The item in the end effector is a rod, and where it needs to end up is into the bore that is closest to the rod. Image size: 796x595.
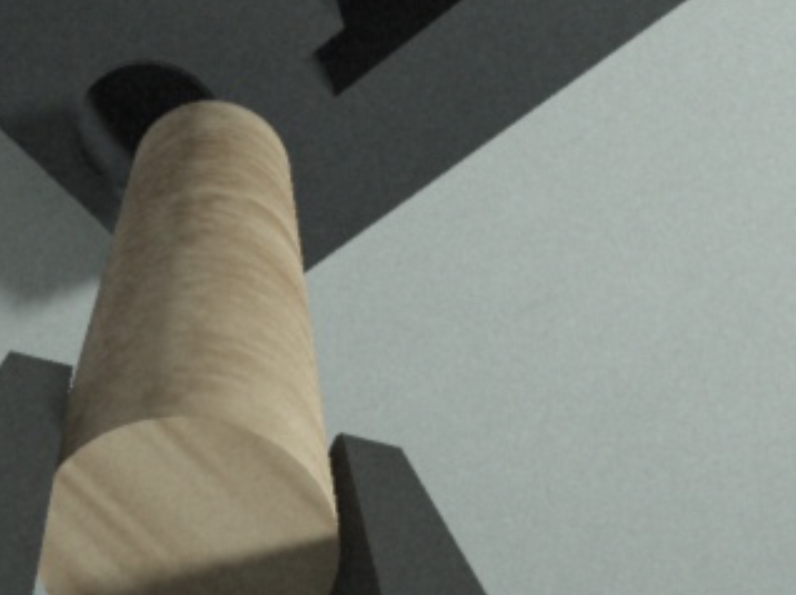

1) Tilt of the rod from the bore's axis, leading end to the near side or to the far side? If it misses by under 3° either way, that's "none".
far side
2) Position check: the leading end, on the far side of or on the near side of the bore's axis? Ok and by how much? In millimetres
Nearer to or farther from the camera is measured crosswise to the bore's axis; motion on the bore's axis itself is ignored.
near side, 3.4 mm
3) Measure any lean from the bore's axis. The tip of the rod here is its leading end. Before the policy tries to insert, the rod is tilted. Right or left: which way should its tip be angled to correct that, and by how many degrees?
Left, 2 degrees
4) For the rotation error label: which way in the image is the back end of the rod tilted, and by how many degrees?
Left, 2°
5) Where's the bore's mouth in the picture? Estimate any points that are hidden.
(145, 133)
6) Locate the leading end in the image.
(211, 176)
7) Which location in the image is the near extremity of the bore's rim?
(149, 67)
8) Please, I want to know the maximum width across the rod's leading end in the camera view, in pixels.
155 px
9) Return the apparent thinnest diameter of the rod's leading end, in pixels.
146 px
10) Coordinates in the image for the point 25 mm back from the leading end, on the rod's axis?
(207, 225)
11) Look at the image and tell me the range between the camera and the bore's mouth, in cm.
22.9 cm
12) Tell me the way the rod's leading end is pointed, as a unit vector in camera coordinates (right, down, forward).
[0.04, -0.35, 0.94]
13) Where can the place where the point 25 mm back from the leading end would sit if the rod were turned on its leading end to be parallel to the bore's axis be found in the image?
(210, 243)
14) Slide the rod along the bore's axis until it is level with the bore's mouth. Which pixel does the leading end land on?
(211, 124)
